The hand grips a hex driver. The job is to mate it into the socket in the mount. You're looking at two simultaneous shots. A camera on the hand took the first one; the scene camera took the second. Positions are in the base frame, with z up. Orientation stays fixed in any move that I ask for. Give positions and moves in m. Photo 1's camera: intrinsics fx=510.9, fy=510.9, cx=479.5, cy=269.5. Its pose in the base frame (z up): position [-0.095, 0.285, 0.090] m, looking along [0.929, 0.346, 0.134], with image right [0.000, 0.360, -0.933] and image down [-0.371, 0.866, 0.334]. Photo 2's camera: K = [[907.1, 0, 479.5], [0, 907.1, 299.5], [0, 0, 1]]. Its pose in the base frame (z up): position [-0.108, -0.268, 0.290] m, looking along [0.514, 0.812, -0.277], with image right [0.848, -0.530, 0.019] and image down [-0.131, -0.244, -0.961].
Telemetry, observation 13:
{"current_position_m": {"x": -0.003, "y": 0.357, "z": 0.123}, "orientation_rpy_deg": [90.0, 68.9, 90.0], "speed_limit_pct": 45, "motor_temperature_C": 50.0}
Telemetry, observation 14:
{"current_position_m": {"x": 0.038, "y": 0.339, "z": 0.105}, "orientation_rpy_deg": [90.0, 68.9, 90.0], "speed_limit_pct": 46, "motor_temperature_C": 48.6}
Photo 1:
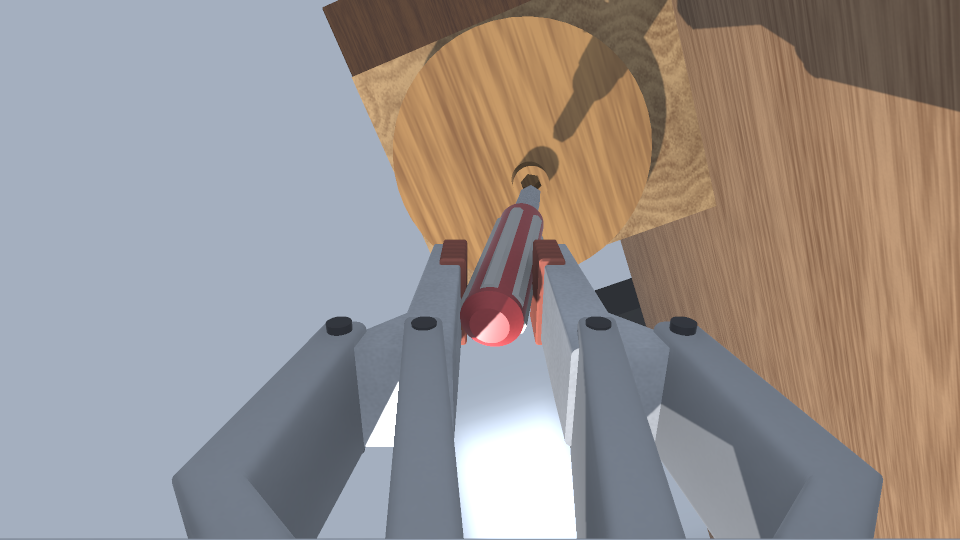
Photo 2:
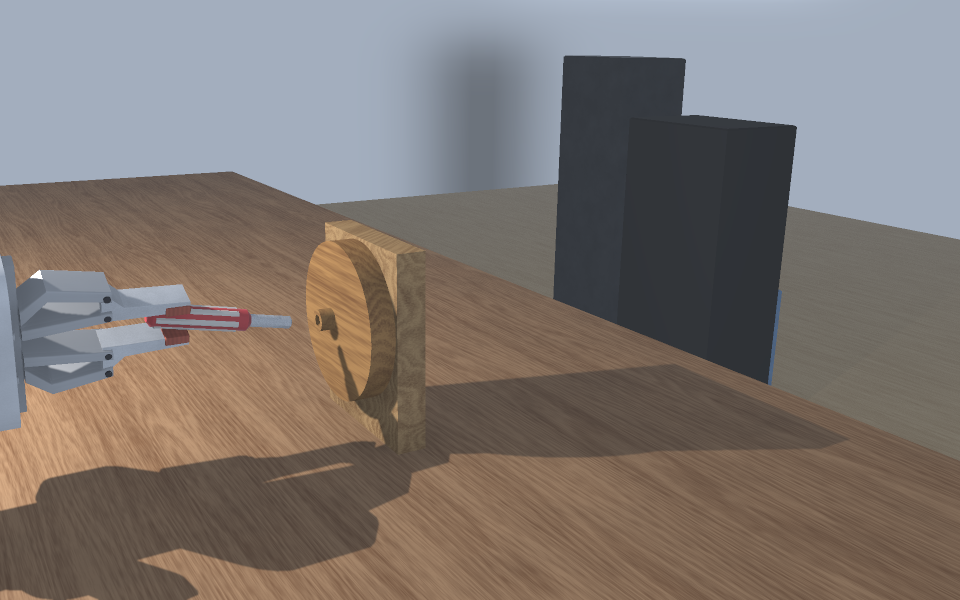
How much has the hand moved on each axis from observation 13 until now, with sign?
{"x": 0.041, "y": -0.018, "z": -0.018}
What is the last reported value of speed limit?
46%
